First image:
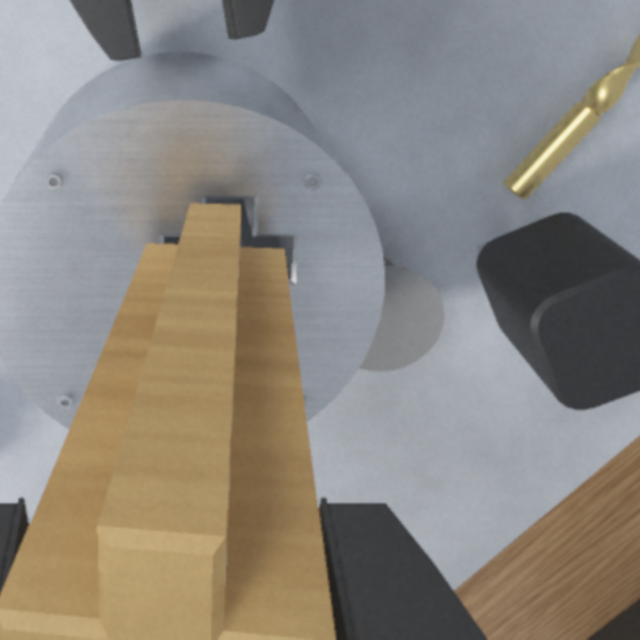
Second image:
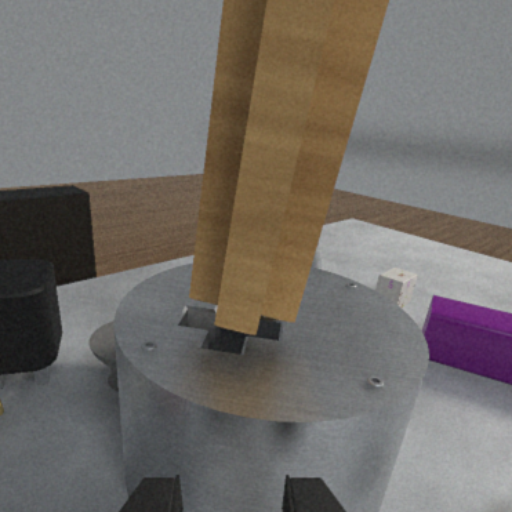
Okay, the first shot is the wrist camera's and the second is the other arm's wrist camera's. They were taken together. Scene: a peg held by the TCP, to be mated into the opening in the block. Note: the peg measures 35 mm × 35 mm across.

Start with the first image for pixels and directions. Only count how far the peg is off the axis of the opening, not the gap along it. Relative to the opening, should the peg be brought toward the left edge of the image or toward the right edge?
It should be brought toward the right edge.
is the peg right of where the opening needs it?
no
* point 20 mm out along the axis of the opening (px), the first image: (234, 296)
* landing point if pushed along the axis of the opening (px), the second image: (241, 327)
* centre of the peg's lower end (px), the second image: (243, 302)
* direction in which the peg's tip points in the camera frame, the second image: [-0.15, 0.85, 0.51]
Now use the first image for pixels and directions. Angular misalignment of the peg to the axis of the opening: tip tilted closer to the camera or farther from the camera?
farther
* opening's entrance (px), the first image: (228, 259)
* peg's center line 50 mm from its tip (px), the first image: (201, 366)
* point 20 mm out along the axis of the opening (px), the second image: (234, 270)
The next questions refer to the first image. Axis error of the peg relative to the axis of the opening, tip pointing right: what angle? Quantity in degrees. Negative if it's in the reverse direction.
+5.3
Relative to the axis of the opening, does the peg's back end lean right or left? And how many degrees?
left, 5.3°
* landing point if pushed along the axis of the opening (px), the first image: (212, 251)
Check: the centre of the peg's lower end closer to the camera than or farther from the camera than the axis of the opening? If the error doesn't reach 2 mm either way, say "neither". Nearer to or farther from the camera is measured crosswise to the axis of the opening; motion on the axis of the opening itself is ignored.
closer
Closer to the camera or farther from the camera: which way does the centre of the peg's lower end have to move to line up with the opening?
farther
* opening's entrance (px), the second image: (230, 322)
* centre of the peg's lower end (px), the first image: (214, 267)
